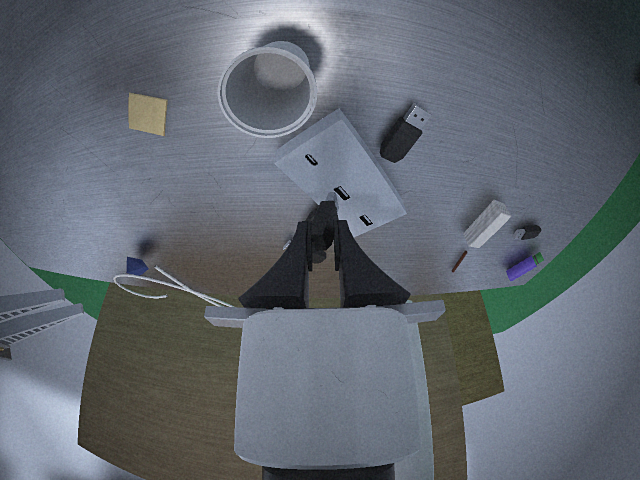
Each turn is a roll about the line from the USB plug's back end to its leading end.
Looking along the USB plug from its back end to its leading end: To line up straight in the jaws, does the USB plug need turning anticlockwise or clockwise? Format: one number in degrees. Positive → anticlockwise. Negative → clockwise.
-12

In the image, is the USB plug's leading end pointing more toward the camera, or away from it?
Away
